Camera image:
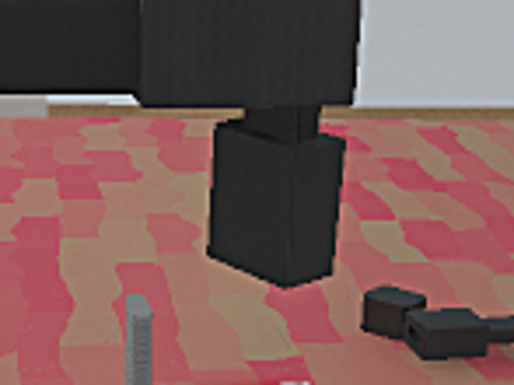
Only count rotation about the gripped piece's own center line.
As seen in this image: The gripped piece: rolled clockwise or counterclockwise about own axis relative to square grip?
Counterclockwise

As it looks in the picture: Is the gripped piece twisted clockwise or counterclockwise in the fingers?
Counterclockwise

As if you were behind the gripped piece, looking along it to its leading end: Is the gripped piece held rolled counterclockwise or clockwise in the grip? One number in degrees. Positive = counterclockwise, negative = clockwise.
32

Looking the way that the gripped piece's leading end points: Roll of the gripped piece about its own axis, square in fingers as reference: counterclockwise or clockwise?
Counterclockwise
